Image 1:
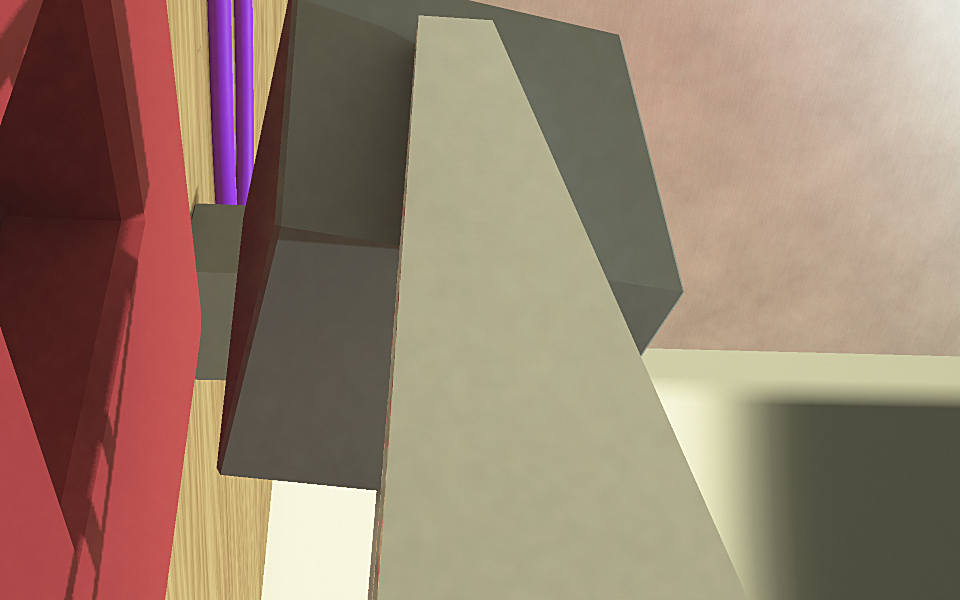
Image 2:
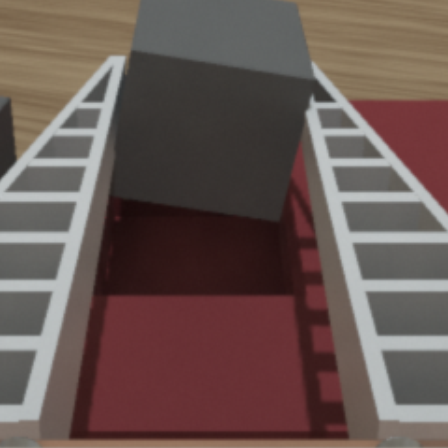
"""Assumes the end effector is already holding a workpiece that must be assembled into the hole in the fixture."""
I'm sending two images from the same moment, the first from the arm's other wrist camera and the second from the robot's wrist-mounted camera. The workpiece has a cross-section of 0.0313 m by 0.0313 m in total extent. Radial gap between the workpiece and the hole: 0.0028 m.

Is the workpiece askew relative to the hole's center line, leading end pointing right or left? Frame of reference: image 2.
left

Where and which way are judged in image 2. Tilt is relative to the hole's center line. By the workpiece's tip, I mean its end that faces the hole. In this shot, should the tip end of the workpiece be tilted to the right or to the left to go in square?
It should be tilted to the right.

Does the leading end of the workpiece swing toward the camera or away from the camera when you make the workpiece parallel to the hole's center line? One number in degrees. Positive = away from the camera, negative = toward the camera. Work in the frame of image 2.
0.0

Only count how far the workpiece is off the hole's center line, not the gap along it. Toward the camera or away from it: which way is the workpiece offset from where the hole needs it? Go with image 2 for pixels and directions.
Away

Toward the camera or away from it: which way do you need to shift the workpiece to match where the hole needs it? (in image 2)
Toward
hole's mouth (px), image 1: x=84, y=222
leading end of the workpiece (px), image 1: x=255, y=220
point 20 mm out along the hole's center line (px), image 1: x=328, y=231
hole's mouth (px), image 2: x=194, y=220
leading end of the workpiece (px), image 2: x=194, y=158
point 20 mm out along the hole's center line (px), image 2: x=193, y=134
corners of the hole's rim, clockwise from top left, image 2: x=112, y=165, x=278, y=165, x=295, y=287, x=90, y=287
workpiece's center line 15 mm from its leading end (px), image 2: x=208, y=92
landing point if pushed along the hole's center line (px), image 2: x=194, y=216
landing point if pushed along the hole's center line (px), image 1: x=86, y=213
